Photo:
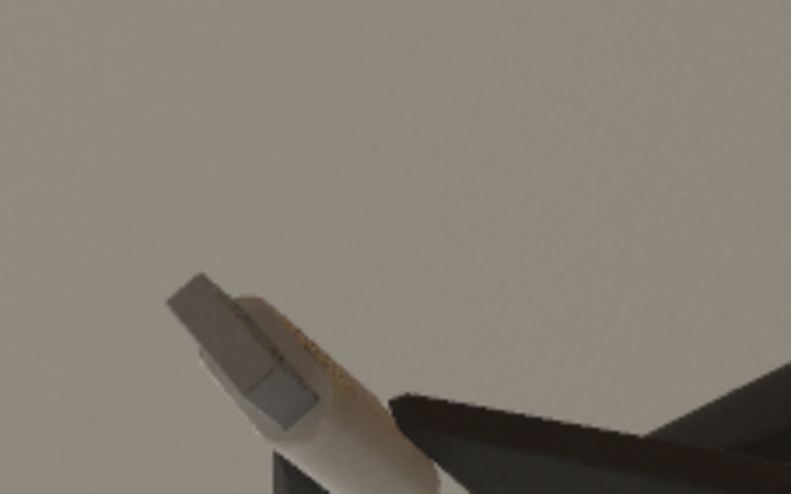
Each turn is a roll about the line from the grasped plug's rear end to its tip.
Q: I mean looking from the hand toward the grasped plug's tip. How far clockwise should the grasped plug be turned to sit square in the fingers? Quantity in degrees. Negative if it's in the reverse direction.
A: -18
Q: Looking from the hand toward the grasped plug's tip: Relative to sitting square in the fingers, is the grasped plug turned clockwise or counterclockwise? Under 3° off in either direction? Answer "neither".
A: clockwise
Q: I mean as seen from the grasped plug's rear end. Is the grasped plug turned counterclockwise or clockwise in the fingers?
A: clockwise
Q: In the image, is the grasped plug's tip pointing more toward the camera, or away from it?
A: toward
